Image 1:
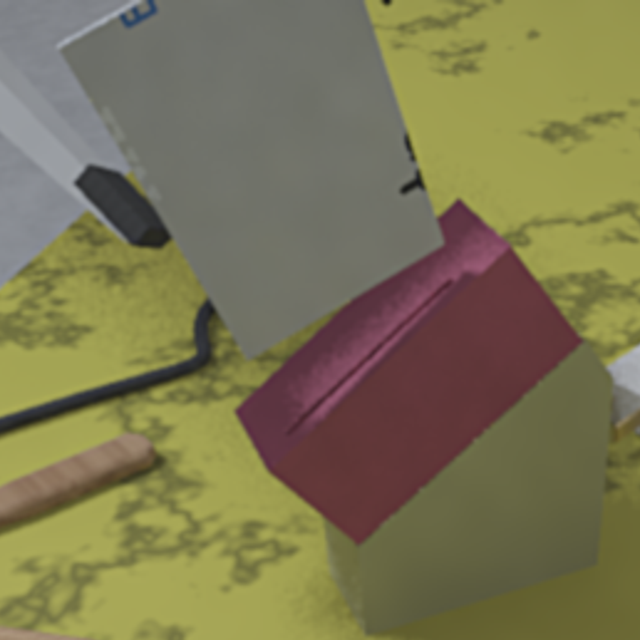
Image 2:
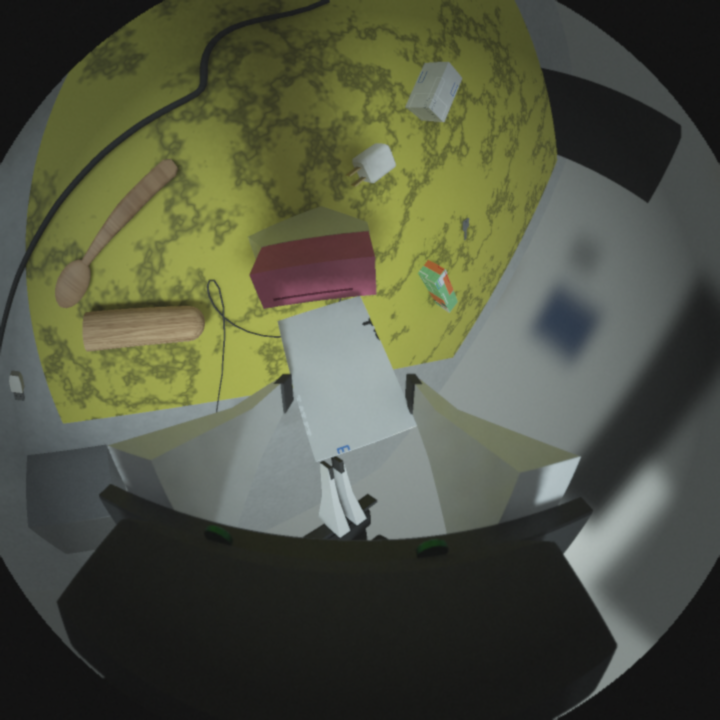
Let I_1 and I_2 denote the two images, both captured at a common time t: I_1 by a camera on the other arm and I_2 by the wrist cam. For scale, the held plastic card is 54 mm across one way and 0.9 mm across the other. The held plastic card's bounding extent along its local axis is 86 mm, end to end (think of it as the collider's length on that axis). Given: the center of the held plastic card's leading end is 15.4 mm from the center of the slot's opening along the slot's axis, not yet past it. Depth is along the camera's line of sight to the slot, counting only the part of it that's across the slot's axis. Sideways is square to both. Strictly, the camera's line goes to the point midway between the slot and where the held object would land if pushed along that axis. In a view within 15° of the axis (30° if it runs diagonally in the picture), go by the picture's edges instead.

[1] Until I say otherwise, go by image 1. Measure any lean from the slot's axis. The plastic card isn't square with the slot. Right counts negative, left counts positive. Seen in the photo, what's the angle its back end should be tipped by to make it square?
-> 14°
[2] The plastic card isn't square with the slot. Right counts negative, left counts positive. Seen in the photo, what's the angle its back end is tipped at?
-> -14°
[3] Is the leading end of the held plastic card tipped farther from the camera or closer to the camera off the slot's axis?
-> Farther
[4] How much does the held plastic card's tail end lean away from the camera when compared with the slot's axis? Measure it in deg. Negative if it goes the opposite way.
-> -15
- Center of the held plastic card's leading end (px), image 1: (346, 301)
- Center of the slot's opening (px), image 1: (368, 356)
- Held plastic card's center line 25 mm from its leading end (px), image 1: (311, 224)
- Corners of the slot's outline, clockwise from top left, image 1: (287, 429), (448, 278), (451, 281), (289, 433)
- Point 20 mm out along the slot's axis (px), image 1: (317, 305)
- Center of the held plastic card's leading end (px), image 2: (318, 308)
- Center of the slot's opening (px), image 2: (311, 294)
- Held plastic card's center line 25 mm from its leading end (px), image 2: (330, 341)
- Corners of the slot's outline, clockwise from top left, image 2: (273, 298), (352, 288), (352, 290), (274, 301)
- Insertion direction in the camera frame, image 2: [-0.08, -0.80, 0.59]
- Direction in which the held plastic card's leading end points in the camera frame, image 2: [-0.34, -0.86, 0.38]
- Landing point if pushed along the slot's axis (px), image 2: (319, 292)
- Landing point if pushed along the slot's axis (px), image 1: (384, 341)
